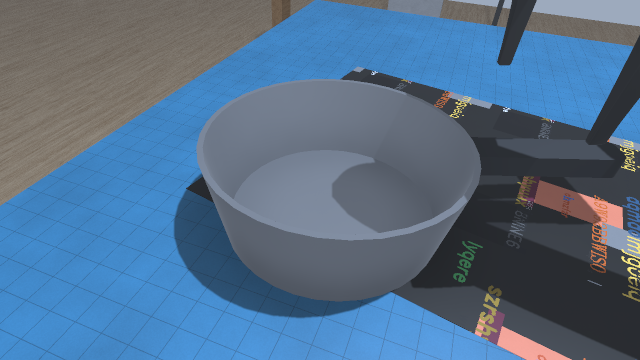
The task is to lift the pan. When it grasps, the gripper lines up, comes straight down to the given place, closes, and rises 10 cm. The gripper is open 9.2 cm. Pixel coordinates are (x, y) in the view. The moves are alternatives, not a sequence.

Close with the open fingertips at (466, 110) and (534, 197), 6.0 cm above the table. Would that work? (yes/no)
no

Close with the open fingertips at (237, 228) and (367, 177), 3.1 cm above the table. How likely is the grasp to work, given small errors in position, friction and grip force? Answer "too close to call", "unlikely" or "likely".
unlikely

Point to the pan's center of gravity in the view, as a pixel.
(341, 187)
